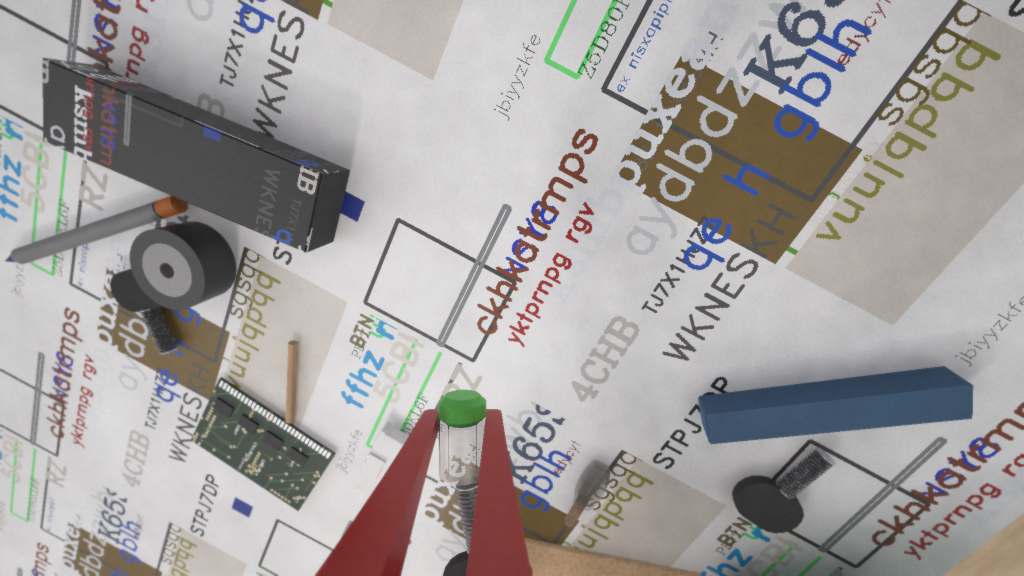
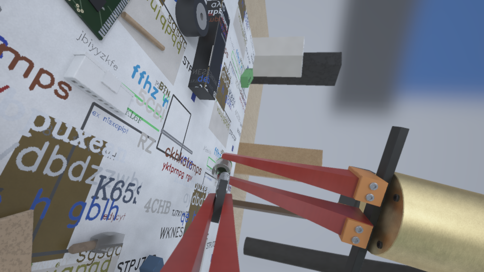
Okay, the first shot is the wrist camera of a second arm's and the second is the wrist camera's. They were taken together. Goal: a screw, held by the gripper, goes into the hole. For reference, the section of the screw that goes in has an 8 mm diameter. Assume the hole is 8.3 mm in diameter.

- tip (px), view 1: (468, 482)
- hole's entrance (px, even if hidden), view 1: (463, 474)
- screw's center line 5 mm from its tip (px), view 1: (471, 499)
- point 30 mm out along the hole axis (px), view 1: (463, 570)
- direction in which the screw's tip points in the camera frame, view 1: [-0.17, -0.98, -0.05]
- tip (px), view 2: (224, 176)
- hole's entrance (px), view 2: (220, 172)
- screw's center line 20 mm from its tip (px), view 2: (221, 191)
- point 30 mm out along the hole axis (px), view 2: (215, 187)
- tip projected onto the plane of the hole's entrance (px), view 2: (224, 176)
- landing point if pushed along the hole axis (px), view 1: (468, 480)

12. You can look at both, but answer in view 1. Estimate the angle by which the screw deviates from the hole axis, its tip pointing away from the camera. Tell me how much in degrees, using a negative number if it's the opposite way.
3

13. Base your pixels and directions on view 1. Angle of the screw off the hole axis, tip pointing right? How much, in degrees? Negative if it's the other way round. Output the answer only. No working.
-10

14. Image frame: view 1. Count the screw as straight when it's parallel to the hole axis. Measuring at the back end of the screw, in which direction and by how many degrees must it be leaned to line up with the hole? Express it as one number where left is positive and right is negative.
+10°

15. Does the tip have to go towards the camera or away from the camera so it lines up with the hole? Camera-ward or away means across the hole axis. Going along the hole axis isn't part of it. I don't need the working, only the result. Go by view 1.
away

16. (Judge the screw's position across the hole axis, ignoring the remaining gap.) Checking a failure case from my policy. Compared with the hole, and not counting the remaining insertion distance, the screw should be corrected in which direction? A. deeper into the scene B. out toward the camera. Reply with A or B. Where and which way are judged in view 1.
A
